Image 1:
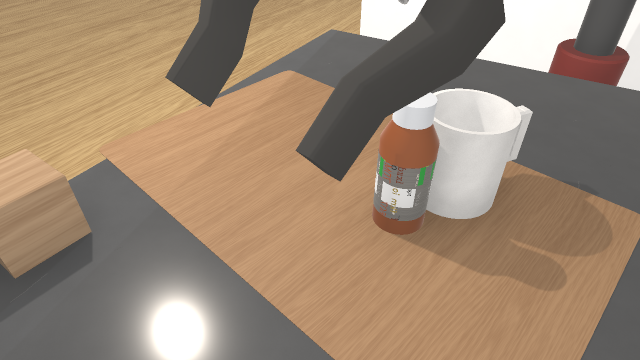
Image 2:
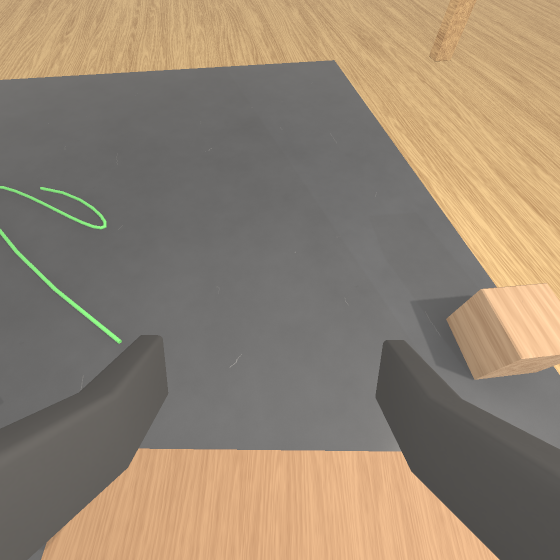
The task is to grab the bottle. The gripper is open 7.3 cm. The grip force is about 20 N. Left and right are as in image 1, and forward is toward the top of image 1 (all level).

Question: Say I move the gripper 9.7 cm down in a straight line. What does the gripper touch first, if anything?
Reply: Nothing
